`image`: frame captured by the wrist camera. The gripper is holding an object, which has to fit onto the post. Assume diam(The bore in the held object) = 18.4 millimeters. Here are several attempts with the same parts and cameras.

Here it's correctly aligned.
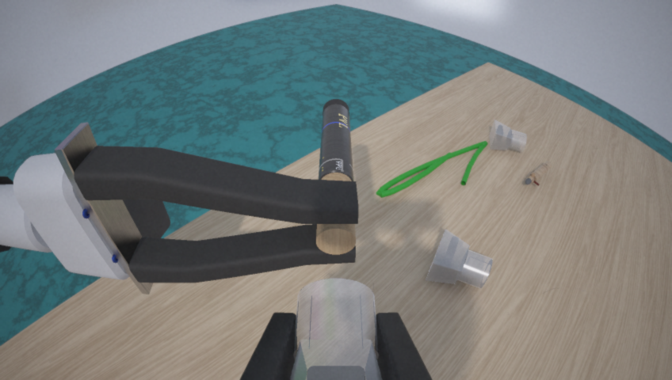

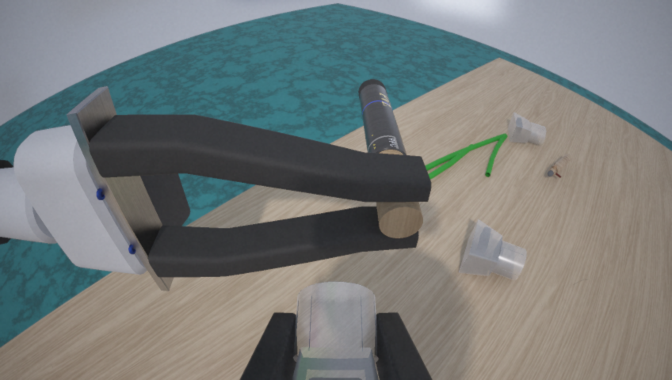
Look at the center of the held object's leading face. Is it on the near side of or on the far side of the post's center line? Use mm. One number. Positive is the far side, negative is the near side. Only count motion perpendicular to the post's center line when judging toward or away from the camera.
13
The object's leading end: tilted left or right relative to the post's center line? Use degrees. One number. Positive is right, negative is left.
1
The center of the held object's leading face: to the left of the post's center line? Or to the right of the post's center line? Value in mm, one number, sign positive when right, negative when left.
-27
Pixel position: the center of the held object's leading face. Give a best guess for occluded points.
(336, 298)
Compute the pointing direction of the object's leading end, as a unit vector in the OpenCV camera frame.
[0.01, -0.72, 0.70]

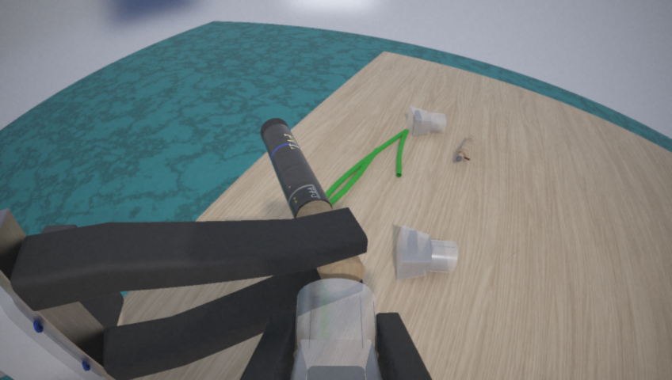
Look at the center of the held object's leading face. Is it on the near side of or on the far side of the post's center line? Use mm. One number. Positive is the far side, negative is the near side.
0
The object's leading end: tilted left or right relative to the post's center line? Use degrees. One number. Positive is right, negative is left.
21
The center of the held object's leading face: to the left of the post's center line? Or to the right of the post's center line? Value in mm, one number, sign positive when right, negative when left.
-6
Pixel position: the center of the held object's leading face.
(335, 298)
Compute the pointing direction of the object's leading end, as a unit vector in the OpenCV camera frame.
[0.00, -0.65, 0.76]
